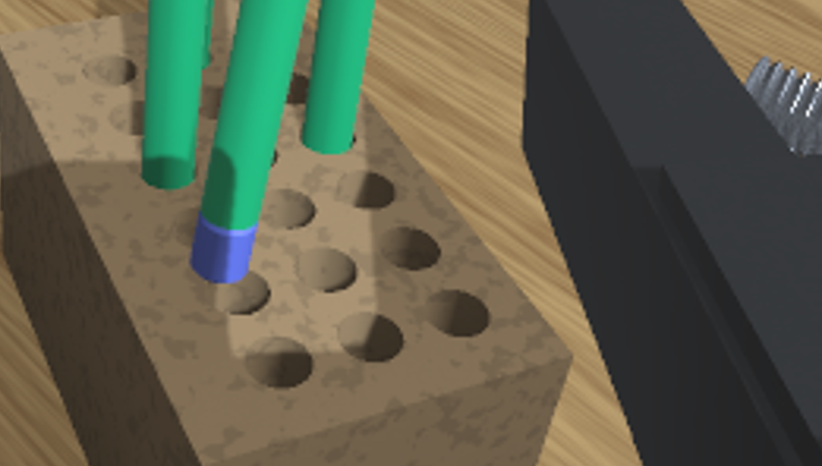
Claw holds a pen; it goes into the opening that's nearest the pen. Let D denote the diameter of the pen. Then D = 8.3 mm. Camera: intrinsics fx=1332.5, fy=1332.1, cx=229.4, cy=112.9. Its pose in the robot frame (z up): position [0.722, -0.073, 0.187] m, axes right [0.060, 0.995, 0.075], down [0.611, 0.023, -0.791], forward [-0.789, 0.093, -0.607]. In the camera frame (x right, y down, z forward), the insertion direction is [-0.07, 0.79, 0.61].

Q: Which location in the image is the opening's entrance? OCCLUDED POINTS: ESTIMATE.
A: [237, 291]
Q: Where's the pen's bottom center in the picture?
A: [217, 269]
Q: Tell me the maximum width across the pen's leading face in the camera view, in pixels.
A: 45 px
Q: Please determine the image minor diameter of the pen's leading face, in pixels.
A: 27 px
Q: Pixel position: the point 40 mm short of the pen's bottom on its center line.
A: [269, 21]
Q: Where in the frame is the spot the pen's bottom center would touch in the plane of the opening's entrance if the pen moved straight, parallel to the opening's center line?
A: [216, 281]
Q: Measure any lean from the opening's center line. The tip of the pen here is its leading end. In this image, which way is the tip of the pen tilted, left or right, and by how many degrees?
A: Left, 5.0 degrees
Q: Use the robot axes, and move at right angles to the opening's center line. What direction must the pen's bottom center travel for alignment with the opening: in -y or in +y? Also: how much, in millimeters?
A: +y, 2.9 mm
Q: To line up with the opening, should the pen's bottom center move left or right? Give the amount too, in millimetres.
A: right, 3.2 mm
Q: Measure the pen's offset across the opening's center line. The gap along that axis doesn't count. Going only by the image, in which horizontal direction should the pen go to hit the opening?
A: Rightward
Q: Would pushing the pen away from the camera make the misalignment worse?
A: Yes
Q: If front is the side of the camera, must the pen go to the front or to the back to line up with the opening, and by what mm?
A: To the front, 1.6 mm.
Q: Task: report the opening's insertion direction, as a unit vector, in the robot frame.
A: [0.00, 0.00, -1.00]
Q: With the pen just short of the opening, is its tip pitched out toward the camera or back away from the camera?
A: Out toward the camera
